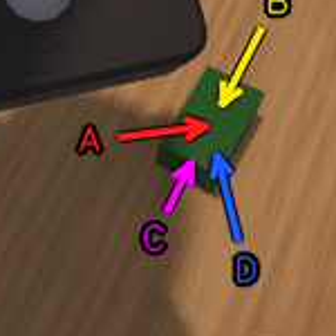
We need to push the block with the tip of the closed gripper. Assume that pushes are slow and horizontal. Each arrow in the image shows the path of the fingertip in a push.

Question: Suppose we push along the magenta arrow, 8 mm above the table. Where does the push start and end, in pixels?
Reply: From [167, 210] to [191, 163]

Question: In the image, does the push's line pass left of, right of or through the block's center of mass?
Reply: Through it

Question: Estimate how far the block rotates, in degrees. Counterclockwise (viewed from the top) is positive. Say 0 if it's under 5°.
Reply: 0
